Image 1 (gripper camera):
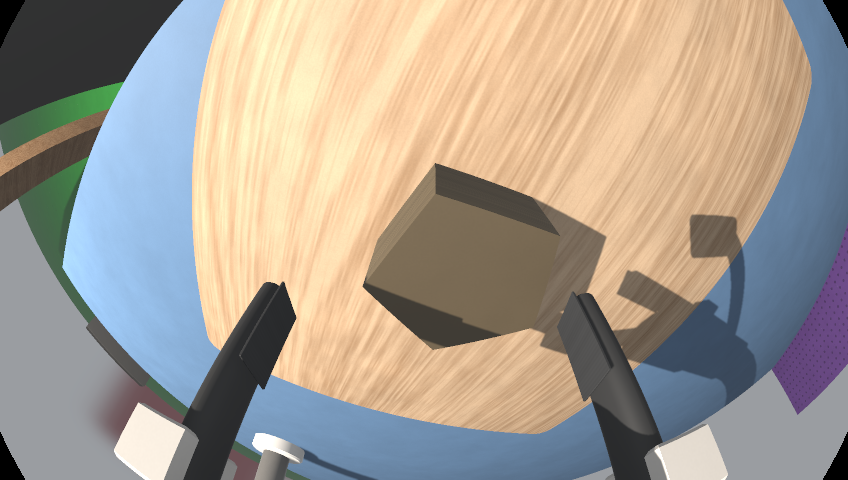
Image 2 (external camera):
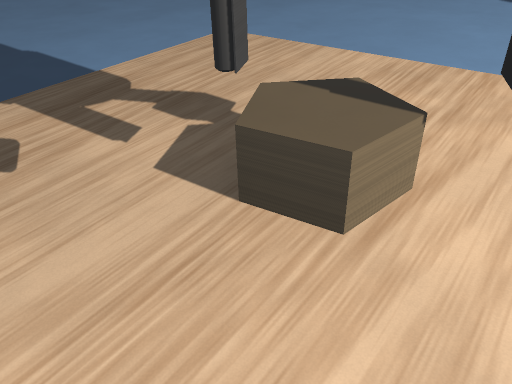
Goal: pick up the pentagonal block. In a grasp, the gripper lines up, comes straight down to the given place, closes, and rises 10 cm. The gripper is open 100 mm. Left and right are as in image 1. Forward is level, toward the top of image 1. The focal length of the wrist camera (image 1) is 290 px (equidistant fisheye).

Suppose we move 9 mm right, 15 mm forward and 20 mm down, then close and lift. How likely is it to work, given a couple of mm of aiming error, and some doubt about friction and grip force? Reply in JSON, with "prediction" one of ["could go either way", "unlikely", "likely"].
{"prediction": "could go either way"}

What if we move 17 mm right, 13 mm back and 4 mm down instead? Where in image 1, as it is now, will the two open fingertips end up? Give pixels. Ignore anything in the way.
(341, 321) and (585, 323)

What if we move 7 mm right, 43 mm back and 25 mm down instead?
(343, 330) and (536, 335)

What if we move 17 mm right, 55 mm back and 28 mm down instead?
(367, 342) and (546, 344)

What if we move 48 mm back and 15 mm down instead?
(328, 350) and (525, 357)

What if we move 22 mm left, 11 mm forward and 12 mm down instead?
(249, 255) and (505, 267)

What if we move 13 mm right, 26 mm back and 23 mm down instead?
(349, 311) and (557, 315)

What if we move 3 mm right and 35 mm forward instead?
(271, 214) and (600, 225)
